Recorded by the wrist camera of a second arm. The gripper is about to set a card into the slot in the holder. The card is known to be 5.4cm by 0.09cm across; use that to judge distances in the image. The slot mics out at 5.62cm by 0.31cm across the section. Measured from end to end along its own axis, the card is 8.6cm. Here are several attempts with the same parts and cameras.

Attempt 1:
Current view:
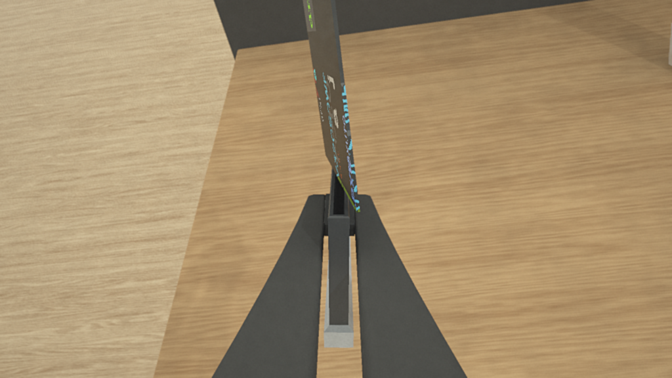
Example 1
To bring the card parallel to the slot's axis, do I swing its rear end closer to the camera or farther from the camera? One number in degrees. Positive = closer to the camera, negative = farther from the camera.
0
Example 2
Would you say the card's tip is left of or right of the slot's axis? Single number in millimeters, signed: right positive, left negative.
0
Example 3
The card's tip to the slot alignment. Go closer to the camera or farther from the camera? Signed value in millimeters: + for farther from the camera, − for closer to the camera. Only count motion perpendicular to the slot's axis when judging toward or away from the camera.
3
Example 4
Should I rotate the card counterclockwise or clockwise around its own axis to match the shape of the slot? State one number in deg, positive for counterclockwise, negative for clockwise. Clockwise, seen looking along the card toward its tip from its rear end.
-11
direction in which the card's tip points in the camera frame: [0.13, 0.92, 0.38]
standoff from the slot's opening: 1 mm

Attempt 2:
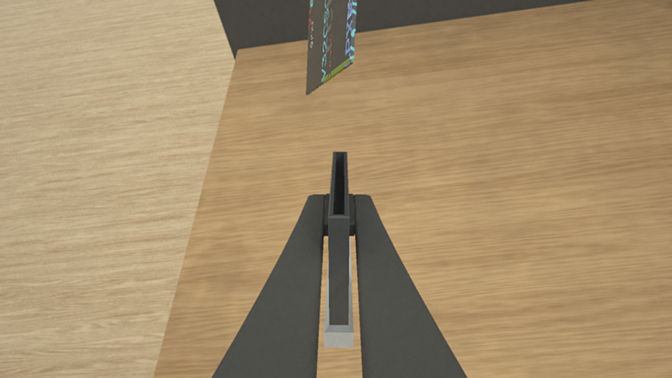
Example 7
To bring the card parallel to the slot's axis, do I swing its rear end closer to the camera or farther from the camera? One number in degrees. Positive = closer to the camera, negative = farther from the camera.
18
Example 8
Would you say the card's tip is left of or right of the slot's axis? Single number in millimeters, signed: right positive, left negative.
-4
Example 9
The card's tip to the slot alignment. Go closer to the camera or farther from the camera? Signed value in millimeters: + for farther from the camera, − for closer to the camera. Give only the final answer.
4
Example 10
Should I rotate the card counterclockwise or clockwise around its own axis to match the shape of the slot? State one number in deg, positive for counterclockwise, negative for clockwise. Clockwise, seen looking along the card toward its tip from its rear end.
-15
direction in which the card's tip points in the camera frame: [-0.05, 0.99, 0.09]
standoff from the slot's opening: 31 mm

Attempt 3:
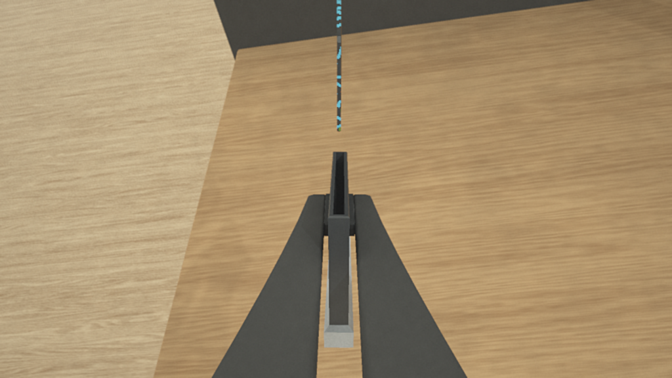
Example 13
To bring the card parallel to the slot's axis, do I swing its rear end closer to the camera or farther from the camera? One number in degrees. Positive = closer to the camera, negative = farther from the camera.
0
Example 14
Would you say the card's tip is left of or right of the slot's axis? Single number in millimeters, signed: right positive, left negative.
0
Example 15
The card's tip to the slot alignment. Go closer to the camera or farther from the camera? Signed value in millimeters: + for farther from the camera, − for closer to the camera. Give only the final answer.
0
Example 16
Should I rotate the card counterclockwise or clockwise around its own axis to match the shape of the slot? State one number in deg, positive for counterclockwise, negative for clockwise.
0
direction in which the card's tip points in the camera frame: [0.00, 0.92, 0.38]
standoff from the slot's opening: 22 mm

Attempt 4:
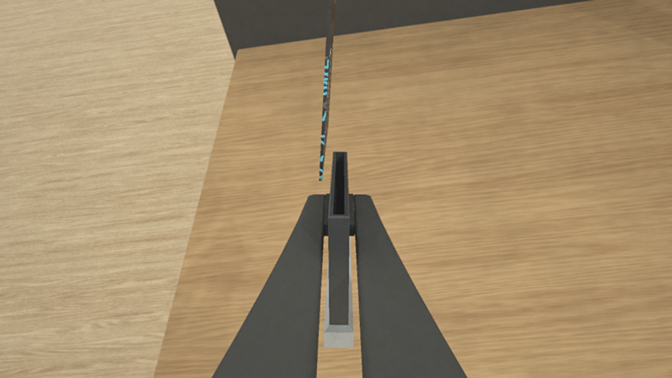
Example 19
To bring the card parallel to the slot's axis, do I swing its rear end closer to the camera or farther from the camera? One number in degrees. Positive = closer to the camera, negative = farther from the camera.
-3
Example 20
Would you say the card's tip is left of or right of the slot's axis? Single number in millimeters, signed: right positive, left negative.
-5
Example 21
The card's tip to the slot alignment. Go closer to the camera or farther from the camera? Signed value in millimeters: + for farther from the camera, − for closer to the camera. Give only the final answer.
-7
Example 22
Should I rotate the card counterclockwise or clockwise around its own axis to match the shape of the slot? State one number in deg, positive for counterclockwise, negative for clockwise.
0
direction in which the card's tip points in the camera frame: [-0.07, 0.90, 0.43]
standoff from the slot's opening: 8 mm

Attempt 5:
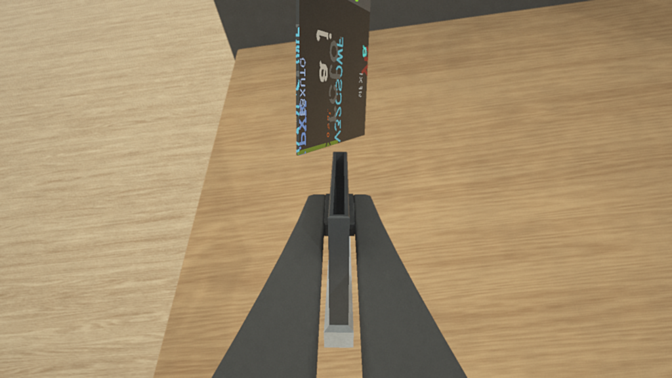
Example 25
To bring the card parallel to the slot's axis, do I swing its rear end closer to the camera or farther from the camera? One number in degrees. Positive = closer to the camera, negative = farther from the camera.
8
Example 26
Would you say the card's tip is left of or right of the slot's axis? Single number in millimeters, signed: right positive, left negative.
-1
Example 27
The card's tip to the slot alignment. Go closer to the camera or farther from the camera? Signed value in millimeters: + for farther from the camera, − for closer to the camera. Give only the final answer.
-5
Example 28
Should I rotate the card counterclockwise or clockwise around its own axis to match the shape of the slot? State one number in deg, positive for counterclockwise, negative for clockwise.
22
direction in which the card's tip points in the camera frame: [-0.03, 0.97, 0.26]
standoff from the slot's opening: 10 mm

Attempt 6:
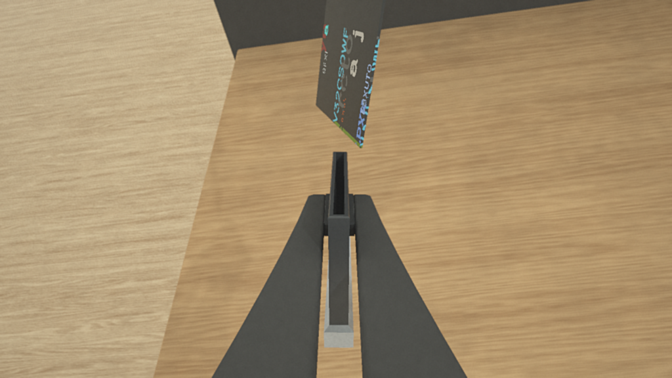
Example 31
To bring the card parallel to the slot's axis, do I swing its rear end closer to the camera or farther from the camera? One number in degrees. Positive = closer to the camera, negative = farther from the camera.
-2
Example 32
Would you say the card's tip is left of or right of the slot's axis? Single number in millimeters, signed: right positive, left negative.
-1
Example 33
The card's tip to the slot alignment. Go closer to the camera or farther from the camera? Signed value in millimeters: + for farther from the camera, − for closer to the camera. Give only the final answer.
-23
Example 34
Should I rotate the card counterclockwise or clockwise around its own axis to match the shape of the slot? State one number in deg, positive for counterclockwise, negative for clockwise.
-18
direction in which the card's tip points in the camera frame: [-0.13, 0.90, 0.41]
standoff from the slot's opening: 12 mm
